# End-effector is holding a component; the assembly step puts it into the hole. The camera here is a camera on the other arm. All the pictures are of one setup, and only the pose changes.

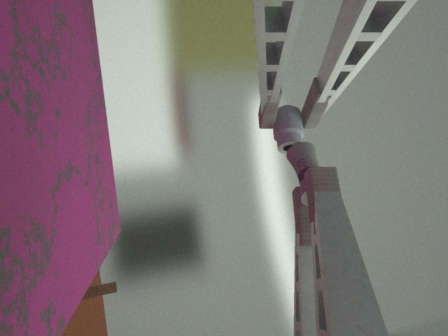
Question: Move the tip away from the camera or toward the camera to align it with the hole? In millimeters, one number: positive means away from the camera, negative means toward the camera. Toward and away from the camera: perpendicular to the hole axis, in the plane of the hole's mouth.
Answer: 4
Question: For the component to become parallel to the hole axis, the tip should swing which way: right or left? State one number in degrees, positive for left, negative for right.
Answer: -9
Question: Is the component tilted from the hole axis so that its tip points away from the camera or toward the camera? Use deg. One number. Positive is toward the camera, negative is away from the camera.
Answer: -17
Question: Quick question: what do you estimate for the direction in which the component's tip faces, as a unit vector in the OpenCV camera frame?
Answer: [-0.06, -0.70, 0.71]

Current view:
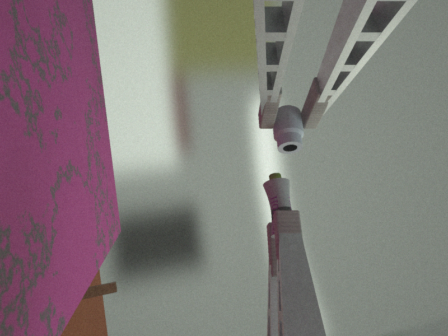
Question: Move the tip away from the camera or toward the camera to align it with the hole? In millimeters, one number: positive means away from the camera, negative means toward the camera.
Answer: -8
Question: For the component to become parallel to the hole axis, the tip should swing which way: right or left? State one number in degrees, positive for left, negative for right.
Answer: -5
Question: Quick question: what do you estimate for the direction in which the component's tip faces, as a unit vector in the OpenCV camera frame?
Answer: [-0.08, -0.89, 0.45]

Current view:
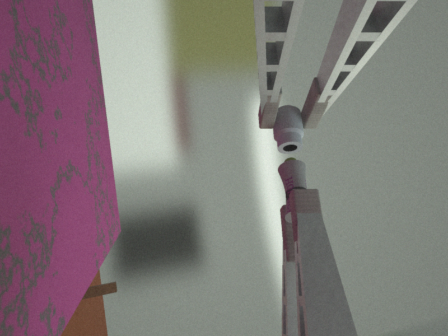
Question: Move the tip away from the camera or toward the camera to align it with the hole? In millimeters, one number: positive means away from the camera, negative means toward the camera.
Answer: -3
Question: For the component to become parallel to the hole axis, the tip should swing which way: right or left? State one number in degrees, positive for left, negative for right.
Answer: -3
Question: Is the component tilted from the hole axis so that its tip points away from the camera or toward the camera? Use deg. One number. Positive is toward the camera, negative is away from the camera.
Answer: -12
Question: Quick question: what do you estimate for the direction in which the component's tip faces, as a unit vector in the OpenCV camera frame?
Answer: [0.00, -0.79, 0.62]

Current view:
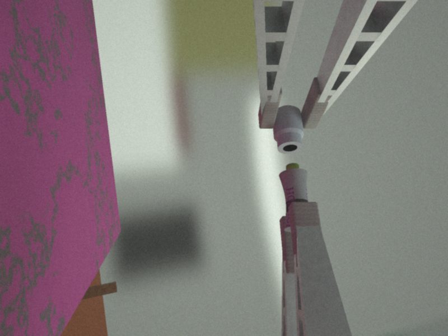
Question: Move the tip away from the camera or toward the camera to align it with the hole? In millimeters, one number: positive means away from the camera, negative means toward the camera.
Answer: 0
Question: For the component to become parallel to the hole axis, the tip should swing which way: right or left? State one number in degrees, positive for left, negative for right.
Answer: 0
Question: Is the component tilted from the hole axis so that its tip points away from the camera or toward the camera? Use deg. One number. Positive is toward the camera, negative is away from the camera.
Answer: 0
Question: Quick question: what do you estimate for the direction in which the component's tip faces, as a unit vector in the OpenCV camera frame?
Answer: [0.00, -0.90, 0.44]

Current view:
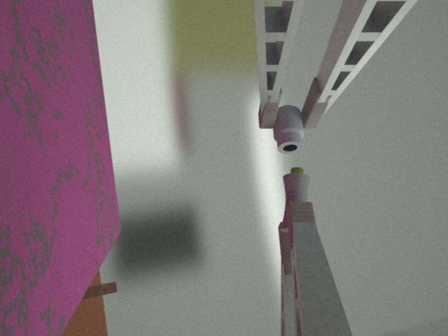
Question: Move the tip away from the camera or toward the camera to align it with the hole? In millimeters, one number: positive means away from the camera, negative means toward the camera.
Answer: -6
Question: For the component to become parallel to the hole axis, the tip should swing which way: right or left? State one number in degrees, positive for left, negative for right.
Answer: 8
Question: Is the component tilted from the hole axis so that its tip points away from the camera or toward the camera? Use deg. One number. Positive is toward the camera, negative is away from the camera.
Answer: 1
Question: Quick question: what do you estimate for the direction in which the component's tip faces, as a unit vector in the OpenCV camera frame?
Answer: [0.13, -0.92, 0.38]

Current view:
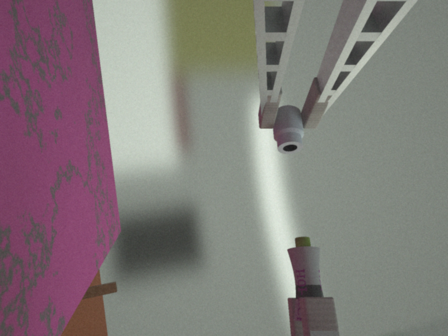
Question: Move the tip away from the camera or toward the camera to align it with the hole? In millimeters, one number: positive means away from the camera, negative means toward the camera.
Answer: 0
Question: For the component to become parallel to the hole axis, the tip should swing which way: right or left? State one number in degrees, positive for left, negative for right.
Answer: 0
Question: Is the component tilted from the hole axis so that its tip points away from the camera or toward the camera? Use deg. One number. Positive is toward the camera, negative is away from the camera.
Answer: 0
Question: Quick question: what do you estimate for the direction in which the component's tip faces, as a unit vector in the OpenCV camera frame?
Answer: [0.00, -0.90, 0.44]

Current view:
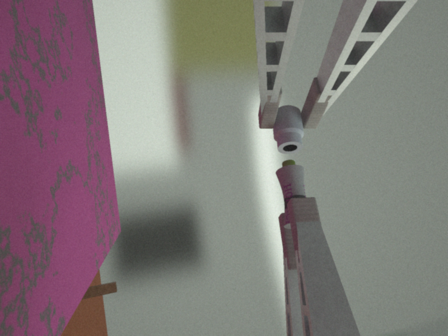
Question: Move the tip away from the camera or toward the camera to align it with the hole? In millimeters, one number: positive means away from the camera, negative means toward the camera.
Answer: 1
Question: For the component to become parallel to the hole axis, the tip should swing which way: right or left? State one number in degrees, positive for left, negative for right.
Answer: -3
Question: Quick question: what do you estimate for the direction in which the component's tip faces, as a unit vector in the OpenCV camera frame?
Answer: [-0.05, -0.90, 0.44]
